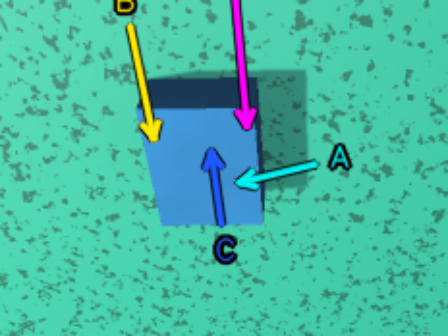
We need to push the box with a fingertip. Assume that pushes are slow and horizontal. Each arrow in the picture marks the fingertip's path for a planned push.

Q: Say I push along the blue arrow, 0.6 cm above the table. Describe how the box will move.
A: It slides along with almost no turn.
